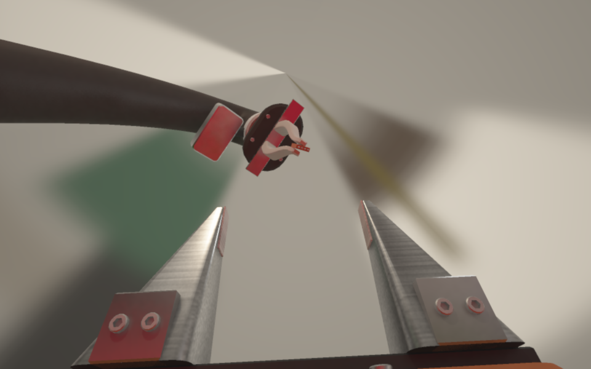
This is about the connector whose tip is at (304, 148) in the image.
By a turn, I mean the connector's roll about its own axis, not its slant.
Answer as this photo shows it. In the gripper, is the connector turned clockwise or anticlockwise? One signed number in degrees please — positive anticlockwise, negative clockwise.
19
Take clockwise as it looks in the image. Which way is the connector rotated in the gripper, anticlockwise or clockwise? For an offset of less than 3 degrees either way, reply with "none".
anticlockwise
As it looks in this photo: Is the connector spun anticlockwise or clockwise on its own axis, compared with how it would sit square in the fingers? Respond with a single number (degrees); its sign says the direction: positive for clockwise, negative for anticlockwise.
-19
